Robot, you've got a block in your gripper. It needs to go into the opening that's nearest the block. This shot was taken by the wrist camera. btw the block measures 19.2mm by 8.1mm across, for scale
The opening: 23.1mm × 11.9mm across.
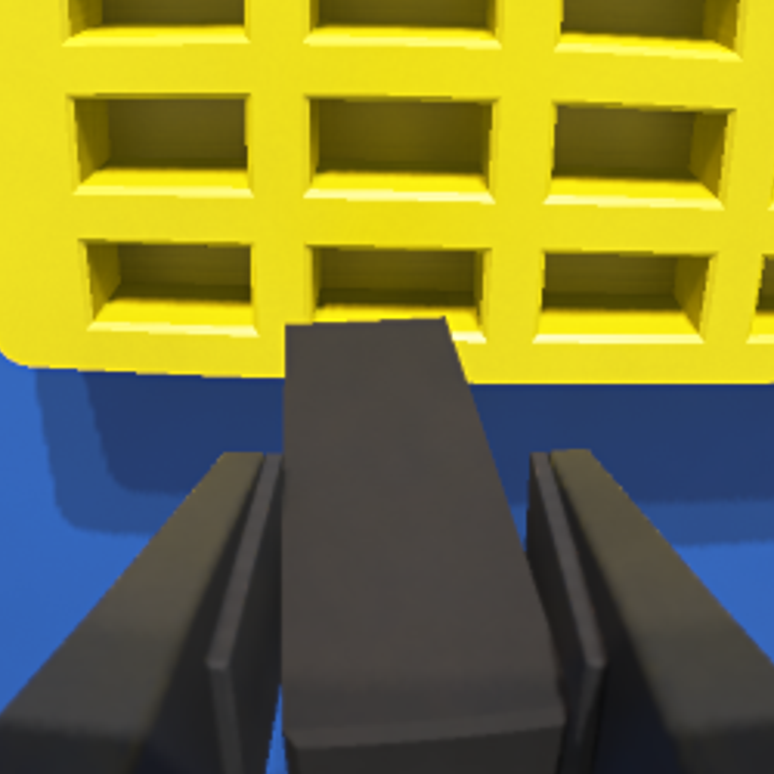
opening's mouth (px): (396, 293)
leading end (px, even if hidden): (366, 346)
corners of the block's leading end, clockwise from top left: (293, 327), (436, 320), (436, 365), (296, 372)
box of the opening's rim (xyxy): [309, 250, 485, 335]
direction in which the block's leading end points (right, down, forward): [-0.09, -0.35, 0.93]
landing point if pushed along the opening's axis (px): (369, 305)
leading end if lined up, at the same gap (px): (395, 334)
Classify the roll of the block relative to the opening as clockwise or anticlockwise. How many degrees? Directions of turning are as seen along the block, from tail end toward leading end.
anticlockwise, 2 degrees
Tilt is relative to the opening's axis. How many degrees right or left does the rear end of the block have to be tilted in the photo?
6° left.
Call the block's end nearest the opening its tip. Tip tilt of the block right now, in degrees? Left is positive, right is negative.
+6°
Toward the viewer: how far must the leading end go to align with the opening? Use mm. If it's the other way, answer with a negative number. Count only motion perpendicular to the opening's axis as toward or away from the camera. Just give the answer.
1.9
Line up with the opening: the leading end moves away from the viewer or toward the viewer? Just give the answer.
toward
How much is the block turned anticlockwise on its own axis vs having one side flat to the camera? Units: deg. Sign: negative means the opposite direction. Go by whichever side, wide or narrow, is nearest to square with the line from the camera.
-6
